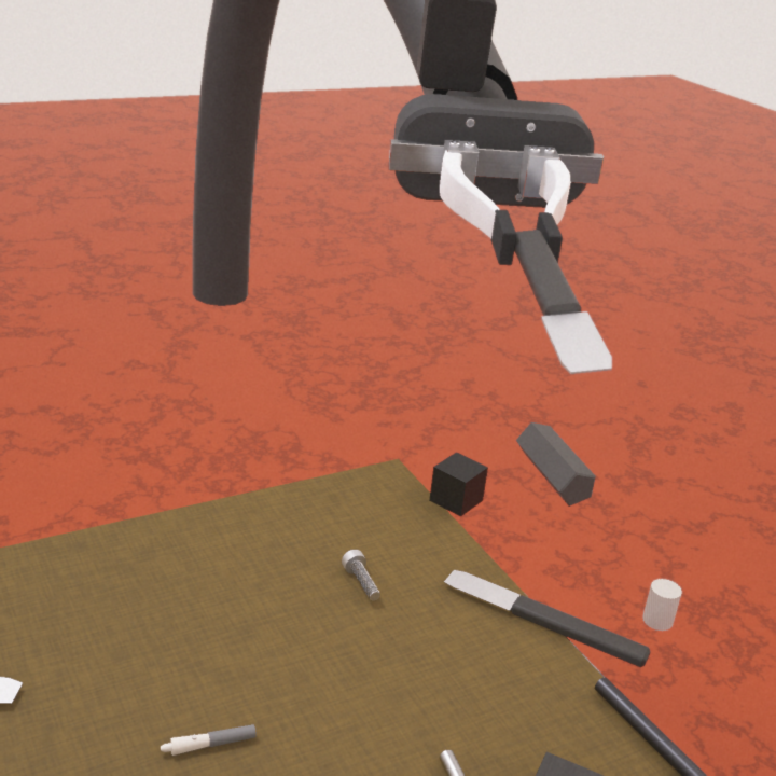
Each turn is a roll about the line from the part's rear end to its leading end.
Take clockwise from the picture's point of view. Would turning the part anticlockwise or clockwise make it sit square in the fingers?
clockwise
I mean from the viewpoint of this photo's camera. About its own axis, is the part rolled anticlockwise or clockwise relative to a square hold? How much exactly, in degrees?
10° anticlockwise
